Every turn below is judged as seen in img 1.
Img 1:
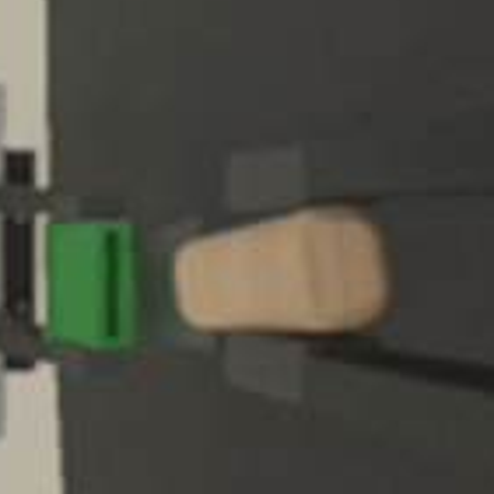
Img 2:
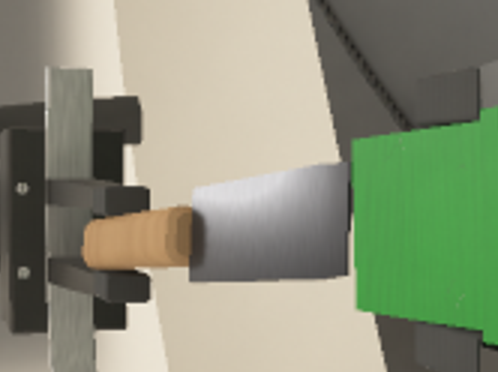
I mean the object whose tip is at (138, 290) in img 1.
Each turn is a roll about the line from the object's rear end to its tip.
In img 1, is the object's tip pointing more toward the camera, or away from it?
Away
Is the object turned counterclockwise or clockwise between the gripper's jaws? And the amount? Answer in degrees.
Counterclockwise, 7 deg
